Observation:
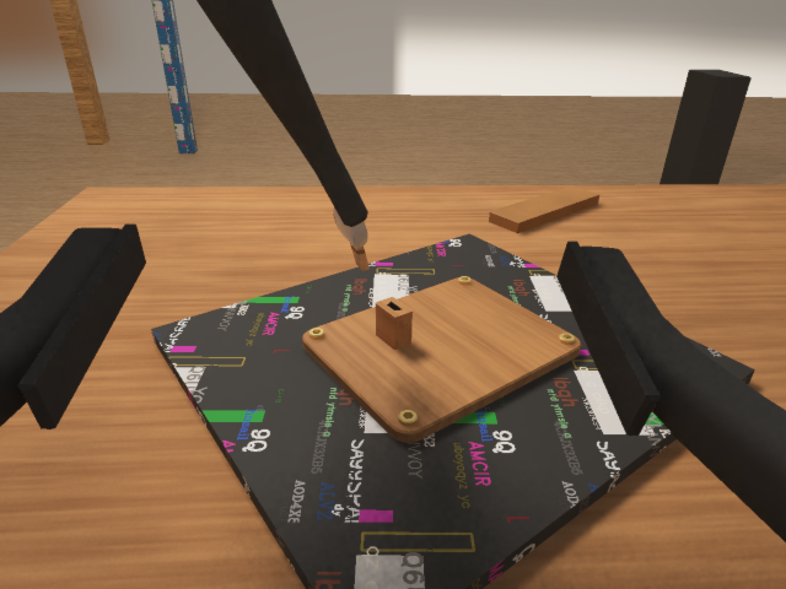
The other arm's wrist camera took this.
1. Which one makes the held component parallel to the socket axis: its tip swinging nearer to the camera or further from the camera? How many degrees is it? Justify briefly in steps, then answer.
If it were straight, the held component would be seen about 64° from end-on
It's seen about 49° from end-on
Its top leans 64 - 49 = 15° nearer to the camera, so its tip points further from the camera
Answer: 15 degrees nearer

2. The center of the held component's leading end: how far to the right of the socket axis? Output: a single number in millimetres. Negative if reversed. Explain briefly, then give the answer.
Tip at (362, 266), socket at (393, 306)
Gap along the axis ≈ 17.3 mm
Pushed straight in, it lands at (363, 311)
Its miss has a component of 30.8 px to the left
Scale that way ≈ 2.9 px/mm
Offset = 30.8 / 2.9 = 10.6 mm
Answer: -10.6

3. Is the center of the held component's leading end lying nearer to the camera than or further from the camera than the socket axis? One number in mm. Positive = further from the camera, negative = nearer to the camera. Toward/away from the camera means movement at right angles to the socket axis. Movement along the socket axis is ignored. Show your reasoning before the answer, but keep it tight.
Tip at (362, 266), socket at (393, 306)
Gap along the axis ≈ 17.3 mm
Pushed straight in, it lands at (363, 311)
Its miss has a component of 5.0 px nearer to the camera
Scale that way ≈ 1.49 px/mm
Offset = 5.0 / 1.49 = 3.4 mm
Answer: -3.4

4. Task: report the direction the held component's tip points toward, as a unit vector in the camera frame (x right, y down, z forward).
[0.16, 0.69, 0.70]

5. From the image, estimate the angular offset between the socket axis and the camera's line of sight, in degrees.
59

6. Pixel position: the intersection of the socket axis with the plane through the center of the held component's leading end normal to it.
(394, 261)
